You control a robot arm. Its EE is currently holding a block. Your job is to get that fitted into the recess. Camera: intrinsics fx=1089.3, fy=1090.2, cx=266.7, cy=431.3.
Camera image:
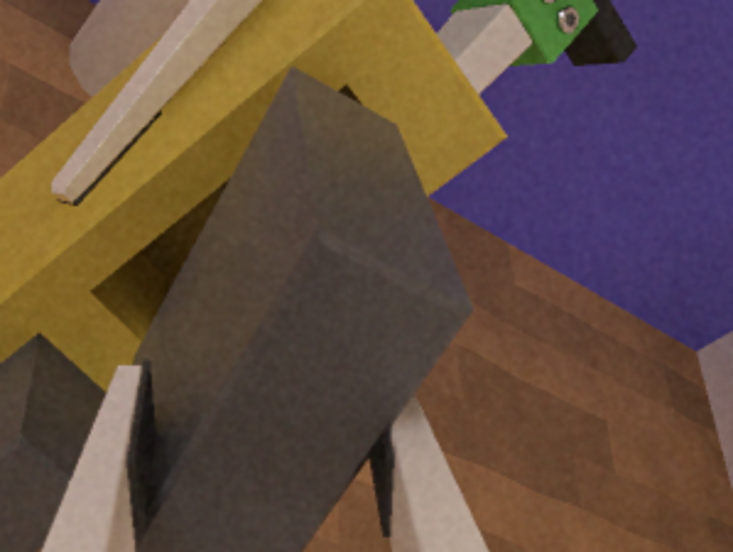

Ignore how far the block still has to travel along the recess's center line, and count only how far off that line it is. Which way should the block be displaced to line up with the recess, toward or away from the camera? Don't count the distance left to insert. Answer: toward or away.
away
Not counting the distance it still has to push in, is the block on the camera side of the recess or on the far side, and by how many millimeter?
On the camera side, 2.4 mm.
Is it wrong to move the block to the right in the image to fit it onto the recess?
Yes
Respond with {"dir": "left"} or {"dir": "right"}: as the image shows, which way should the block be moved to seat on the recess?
{"dir": "left"}
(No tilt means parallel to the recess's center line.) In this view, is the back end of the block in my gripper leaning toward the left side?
Yes
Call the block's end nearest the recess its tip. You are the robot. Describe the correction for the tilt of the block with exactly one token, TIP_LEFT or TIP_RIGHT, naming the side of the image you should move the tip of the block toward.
TIP_LEFT
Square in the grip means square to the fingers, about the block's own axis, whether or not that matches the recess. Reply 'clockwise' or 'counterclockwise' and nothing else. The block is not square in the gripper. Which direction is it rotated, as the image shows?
clockwise
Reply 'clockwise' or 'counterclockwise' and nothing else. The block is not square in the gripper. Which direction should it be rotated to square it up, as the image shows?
counterclockwise
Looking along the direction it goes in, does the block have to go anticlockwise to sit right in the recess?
No
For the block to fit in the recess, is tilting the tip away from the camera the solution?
No
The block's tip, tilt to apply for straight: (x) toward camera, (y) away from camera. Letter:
x
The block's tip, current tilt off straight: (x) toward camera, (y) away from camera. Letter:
y
